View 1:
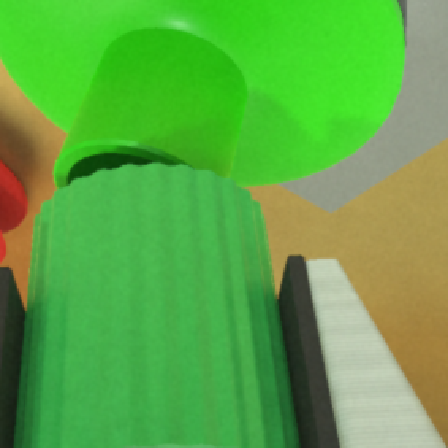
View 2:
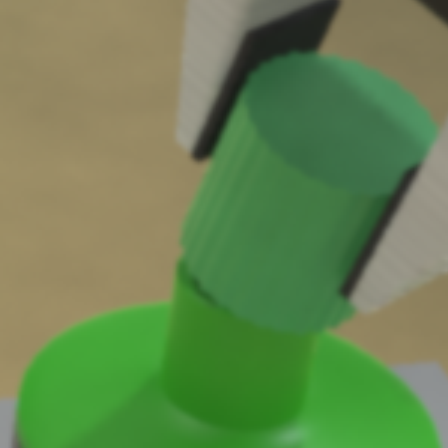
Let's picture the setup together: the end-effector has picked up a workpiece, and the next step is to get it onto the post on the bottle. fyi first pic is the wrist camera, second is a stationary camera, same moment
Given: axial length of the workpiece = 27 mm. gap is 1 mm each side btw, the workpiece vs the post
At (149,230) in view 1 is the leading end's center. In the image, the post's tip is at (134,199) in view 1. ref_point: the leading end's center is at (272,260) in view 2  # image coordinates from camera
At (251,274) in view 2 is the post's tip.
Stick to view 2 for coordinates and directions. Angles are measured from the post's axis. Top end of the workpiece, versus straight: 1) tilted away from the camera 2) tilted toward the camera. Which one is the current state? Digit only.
2
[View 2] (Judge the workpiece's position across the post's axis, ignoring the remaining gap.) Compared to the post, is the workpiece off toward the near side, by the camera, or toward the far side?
Toward the near side, 2 mm.
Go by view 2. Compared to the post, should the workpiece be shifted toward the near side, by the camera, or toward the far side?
Toward the far side, 2 mm.
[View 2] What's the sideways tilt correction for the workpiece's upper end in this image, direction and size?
Left, 12.3°
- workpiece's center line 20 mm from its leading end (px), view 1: (155,410)
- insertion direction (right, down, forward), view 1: [0.24, -0.69, 0.68]
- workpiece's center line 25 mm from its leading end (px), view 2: (338,132)
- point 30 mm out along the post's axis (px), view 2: (284,88)
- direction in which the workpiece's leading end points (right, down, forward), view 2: [-0.17, 0.69, 0.70]
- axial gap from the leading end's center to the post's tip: 4 mm
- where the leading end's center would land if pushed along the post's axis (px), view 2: (268,283)
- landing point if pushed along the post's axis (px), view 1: (158,203)
